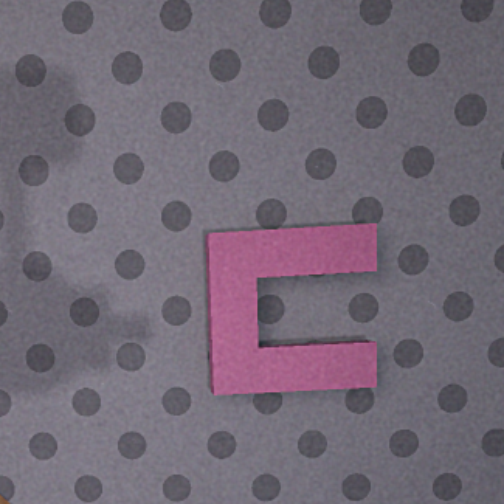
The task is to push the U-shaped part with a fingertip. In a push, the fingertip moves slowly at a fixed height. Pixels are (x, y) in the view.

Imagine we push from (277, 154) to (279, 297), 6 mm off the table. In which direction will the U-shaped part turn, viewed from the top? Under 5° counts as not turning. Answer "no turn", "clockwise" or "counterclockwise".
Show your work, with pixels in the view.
In the view, it goes mostly down.
The center of mass is at (280, 311).
The push's line passes through the center of mass.
Pushing down, through the center of mass, slides it with almost no turn.
Answer: no turn
